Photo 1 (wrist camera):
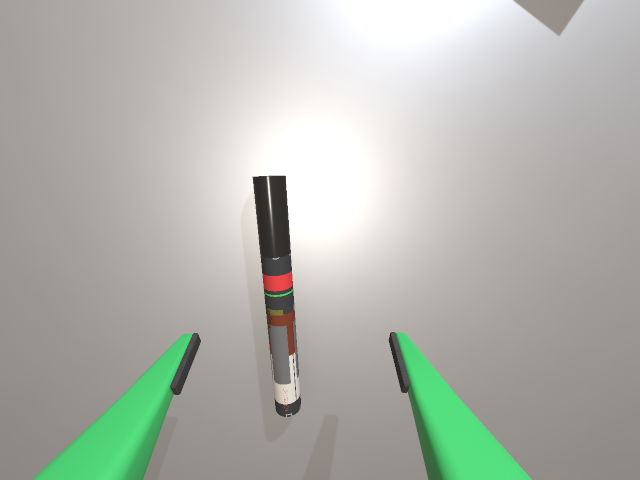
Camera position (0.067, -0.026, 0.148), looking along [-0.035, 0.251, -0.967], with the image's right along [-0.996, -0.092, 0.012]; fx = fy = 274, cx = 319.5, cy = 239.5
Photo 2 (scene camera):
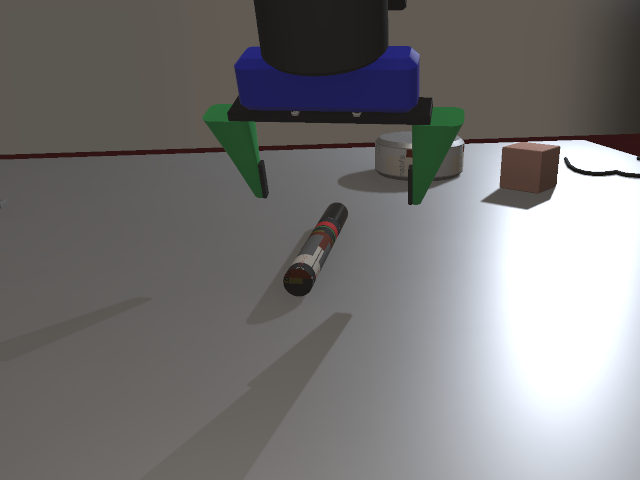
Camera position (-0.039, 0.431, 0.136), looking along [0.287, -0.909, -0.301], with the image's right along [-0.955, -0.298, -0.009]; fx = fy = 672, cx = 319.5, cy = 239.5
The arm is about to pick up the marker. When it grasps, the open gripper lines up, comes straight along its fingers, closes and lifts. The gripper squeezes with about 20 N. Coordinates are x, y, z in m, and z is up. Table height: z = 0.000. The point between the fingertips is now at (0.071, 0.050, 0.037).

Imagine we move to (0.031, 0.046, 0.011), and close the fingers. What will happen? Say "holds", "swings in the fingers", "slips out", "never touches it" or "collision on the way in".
collision on the way in
